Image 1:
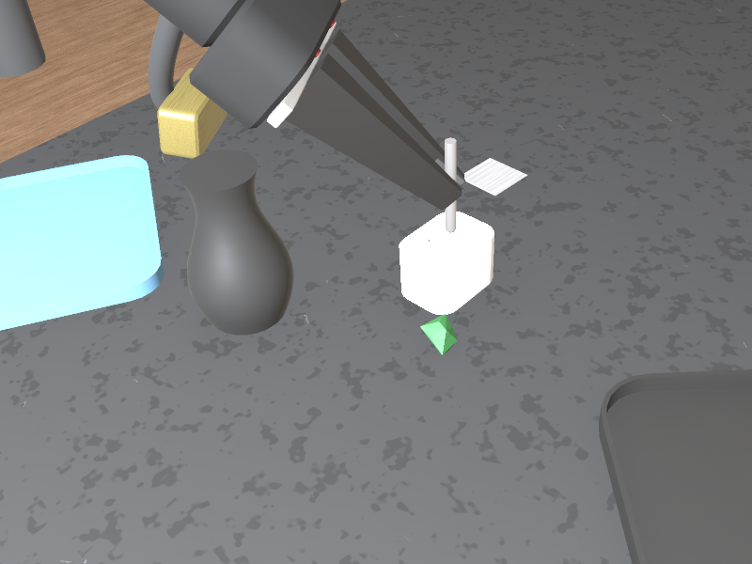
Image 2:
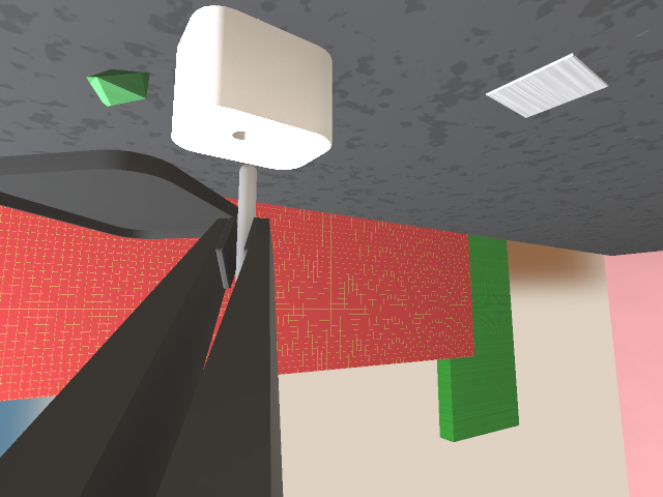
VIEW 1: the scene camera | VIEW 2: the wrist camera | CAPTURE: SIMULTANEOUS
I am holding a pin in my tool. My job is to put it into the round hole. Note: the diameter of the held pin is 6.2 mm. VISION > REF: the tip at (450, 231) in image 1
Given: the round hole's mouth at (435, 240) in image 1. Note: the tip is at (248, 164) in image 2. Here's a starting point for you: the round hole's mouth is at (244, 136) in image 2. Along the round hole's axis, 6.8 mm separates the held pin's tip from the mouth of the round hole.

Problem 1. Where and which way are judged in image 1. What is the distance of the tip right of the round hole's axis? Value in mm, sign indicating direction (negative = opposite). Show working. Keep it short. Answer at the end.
Tip at (450, 231), round hole at (435, 240)
Gap along the axis ≈ 6.8 mm
Pushed straight in, it lands at (450, 241)
Its miss has a component of 15.3 px right
Scale that way ≈ 1.75 px/mm
Offset = 15.3 / 1.75 = 8.7 mm
=> 8.7

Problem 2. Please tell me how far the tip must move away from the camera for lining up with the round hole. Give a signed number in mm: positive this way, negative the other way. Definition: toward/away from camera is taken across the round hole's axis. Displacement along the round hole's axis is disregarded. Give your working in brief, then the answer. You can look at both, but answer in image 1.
Image 1: tip at (450, 231), round hole at (435, 240)
Image 2: tip at (248, 164), round hole at (244, 136)
Let g be the gap along the axis, d the offset away from image 1's camera, and s the offset to the right in image 1
s ≈ 8.8 mm
In image 1 it looks 4.7 mm out along the axis: 0.8 g + 0.6 d - 0.01 s = 4.7
In image 2 it looks 1.8 mm across the axis (right is positive): 0.94 d + 0.33 s = 1.8
Solving: g = 6.9 mm, d = -1.2 mm
=> 1.2

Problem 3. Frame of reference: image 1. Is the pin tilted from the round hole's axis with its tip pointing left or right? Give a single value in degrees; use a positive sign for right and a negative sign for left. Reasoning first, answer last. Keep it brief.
Tip at (450, 231)
50 mm back along its center line: (450, 155)
If it were straight, that would be at (450, 155)
The difference has a component of 0.0 px left
At about 1.89 px/mm, that's 0.0 / 1.89 = 0.0 mm
Its rear end leans asin(0.0 / 50) = 0° that way
=> 0

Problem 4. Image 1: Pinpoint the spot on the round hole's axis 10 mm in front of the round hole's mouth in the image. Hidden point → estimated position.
(435, 226)

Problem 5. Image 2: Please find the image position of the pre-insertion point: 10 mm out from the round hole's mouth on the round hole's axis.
(243, 164)

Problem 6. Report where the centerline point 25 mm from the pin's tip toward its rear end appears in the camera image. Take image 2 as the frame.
(246, 231)

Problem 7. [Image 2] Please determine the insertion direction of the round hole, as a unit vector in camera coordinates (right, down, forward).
[0.00, -0.99, 0.15]

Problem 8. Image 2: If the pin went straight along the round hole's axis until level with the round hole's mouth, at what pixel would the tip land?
(249, 146)
